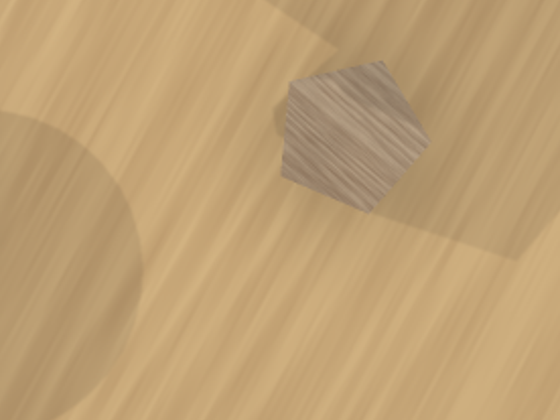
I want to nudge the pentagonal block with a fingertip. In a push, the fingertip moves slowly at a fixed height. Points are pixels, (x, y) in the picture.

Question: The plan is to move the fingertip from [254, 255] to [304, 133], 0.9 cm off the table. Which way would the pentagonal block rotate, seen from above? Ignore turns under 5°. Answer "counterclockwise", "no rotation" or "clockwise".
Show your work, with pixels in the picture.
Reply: In the picture, it goes mostly up.
The center of mass is at [349, 137].
The push's line passes left of the center of mass.
Pushing up, left of the center of mass, turns it clockwise.
Answer: clockwise
